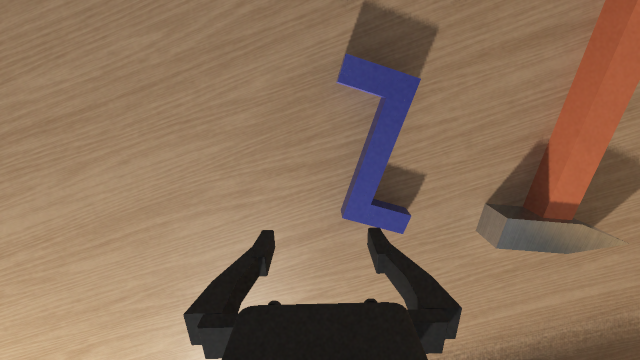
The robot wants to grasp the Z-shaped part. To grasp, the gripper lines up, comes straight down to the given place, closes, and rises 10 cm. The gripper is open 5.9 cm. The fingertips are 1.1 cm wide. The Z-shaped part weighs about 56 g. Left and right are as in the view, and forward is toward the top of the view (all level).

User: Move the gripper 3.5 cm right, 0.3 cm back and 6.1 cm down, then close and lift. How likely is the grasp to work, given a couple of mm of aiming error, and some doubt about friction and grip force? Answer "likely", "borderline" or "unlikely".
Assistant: borderline

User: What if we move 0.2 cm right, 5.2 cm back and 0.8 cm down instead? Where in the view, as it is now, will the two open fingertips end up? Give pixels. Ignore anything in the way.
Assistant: (282, 294) and (362, 292)

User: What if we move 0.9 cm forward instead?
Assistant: (273, 226) and (368, 224)
